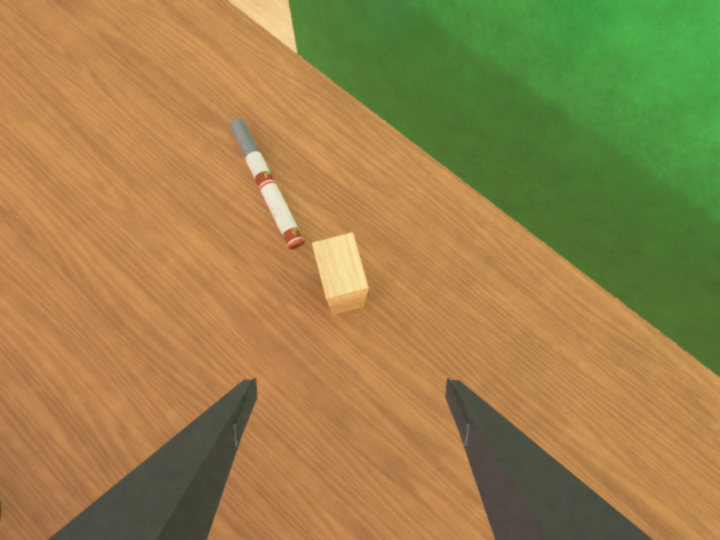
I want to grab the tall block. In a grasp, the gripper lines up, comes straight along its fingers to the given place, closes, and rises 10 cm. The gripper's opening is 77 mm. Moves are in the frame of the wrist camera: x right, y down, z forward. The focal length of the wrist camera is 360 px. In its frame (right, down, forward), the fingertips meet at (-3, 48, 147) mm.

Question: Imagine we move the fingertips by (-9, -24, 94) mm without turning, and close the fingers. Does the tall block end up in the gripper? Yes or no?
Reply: No

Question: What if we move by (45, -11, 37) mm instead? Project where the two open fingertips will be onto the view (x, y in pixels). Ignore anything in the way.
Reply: (366, 342) and (516, 343)

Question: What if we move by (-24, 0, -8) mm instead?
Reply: (187, 394) and (388, 394)
